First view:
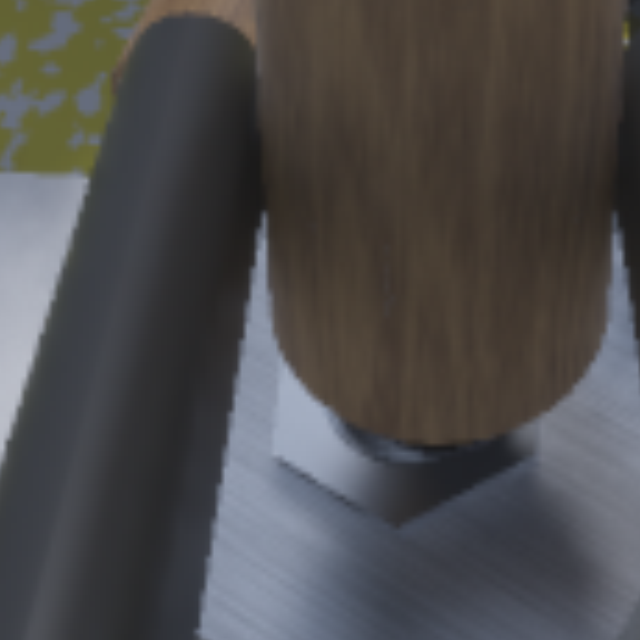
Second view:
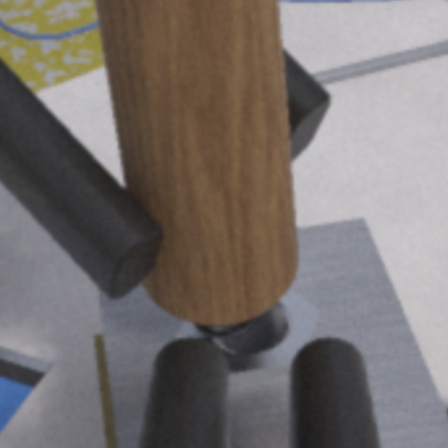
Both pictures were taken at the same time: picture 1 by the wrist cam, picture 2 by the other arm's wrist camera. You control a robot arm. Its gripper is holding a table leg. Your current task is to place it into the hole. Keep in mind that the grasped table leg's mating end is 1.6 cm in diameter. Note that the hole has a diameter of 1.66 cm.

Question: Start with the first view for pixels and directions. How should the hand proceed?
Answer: Swing the table leg's top 10 deg left and 5 deg toward the camera, pivoting on its leading end. Move the table leg 3 mm left and 5 mm away from the camera. Then slide it straight in.
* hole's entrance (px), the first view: (407, 380)
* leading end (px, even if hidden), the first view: (439, 392)
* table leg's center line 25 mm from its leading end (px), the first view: (439, 251)
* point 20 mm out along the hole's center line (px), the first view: (375, 297)
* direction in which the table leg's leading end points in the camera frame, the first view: [0.00, 0.66, 0.75]
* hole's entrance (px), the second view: (249, 322)
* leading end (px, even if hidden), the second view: (224, 310)
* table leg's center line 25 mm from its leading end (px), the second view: (215, 237)
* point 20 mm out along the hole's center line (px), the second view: (245, 253)
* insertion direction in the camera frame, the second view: [0.03, 0.68, 0.73]
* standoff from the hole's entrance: 4 mm
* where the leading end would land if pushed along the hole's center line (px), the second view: (225, 324)
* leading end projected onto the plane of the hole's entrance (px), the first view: (445, 409)
